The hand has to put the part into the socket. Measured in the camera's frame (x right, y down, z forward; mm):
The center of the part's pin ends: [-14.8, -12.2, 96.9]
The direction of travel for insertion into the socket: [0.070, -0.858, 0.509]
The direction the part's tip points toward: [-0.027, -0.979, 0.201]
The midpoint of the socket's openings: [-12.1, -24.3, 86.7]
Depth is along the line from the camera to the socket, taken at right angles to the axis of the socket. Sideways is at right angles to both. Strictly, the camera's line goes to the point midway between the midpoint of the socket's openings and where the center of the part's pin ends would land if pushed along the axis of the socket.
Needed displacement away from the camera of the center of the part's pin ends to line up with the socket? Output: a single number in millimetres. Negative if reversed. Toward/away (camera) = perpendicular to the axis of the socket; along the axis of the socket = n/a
-15.0
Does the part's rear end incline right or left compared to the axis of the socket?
right
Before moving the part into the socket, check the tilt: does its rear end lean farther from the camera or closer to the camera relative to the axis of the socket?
farther
